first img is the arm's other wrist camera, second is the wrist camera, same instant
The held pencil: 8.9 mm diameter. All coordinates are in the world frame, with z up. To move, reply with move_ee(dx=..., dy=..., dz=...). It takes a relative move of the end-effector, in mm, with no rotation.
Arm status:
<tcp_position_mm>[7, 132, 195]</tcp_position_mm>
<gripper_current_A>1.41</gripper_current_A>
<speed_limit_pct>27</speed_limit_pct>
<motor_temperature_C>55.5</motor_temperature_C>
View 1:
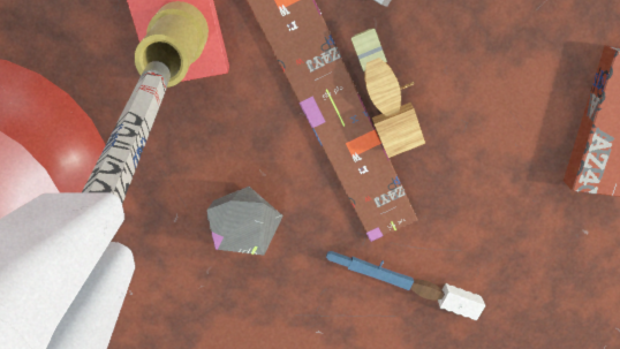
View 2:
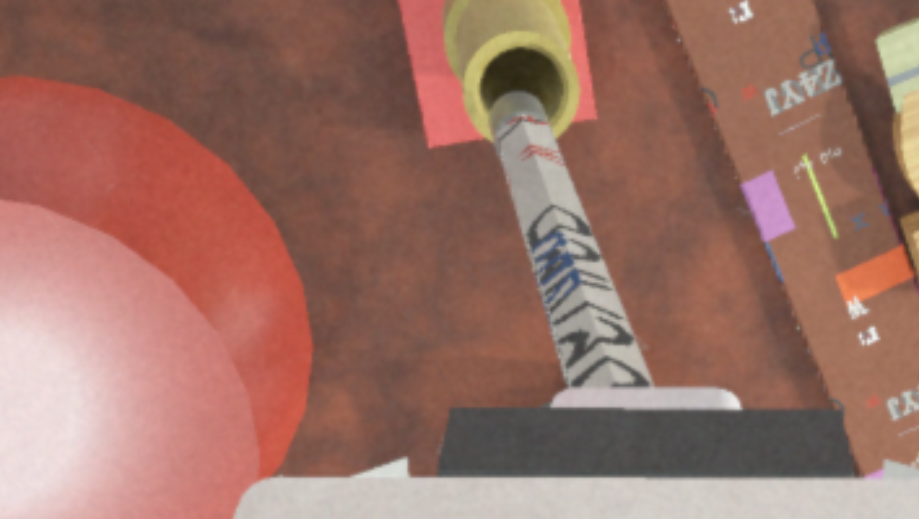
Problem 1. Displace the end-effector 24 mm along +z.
move_ee(dx=0, dy=0, dz=24)
